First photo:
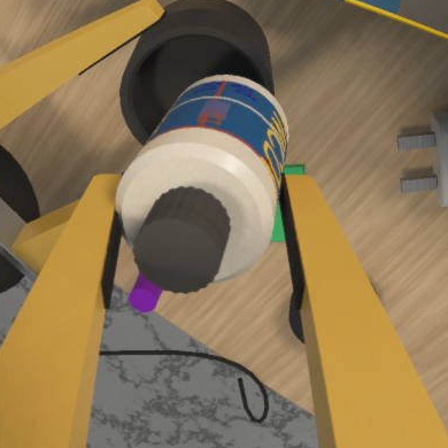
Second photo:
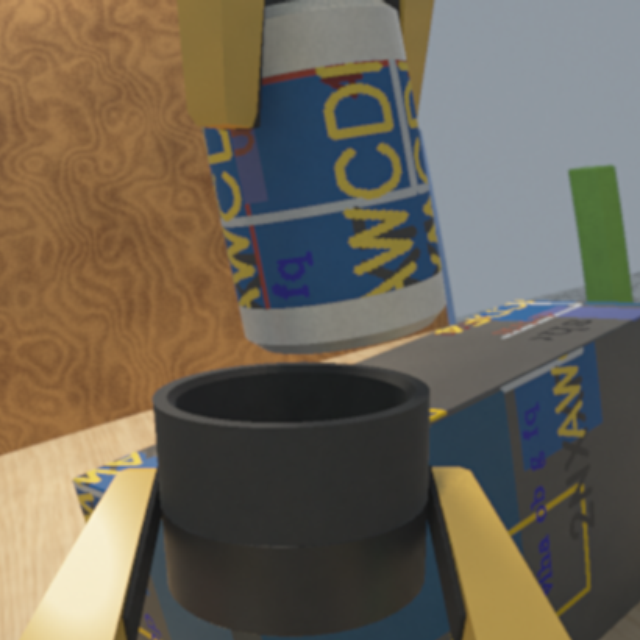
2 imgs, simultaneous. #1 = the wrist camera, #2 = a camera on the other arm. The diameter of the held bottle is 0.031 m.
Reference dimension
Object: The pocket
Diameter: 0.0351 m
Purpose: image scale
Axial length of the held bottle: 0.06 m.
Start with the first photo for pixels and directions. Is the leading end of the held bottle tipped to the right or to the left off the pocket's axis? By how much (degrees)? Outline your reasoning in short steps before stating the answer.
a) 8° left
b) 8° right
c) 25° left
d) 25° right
Leading end at (229, 130)
50 mm back along its center line: (187, 228)
If it were straight, that would be at (223, 253)
The difference has a component of 38.1 px to the left
At about 5.36 px/mm, that's 38.1 / 5.36 = 7.1 mm
Its rear end leans asin(7.1 / 50) = 8° that way, so its leading end points to the right
=> b
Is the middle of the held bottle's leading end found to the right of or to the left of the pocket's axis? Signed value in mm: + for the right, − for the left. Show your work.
Leading end at (229, 130), pocket at (196, 100)
Gap along the axis ≈ 8.3 mm
Pushed straight in, it lands at (229, 116)
Its miss has a component of 34.3 px to the right
Scale that way ≈ 3.74 px/mm
Offset = 34.3 / 3.74 = 9.2 mm
=> 9.2
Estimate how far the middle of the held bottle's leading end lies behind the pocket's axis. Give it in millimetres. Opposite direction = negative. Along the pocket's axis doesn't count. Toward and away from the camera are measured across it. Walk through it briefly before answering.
The first photo: leading end at (229, 130), pocket at (196, 100)
The second photo: leading end at (347, 328), pocket at (291, 389)
Let g be the gap along the axis, d the offset away from the first photo's camera, and s the offset to the right in the first photo
s ≈ 9.2 mm
In the first photo it looks 6.3 mm out along the axis: 0.42 g + 0.91 d - 0.06 s = 6.3
In the second photo it looks 9.1 mm out along the axis: 0.97 g - 0.15 d + 0.17 s = 9.1
Solving: g = 8.3 mm, d = 3.7 mm
=> 3.7
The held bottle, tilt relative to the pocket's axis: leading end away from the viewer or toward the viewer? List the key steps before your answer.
Leading end at (229, 130)
50 mm back along its center line: (187, 228)
If it were straight, that would be at (223, 253)
The difference has a component of 18.5 px toward the viewer
At about 4.23 px/mm, that's 18.5 / 4.23 = 4.4 mm
Its rear end leans asin(4.4 / 50) = 5° that way, so its leading end points away from the viewer
=> away
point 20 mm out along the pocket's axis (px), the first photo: (191, 135)
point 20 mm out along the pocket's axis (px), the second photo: (287, 255)
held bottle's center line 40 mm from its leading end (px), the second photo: (299, 68)
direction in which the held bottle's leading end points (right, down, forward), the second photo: [0.19, 0.91, 0.36]
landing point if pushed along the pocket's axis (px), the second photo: (348, 381)
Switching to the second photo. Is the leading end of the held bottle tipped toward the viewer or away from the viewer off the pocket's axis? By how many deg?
away, 3°
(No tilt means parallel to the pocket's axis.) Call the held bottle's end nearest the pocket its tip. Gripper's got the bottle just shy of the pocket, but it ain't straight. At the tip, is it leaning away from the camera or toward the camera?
Away
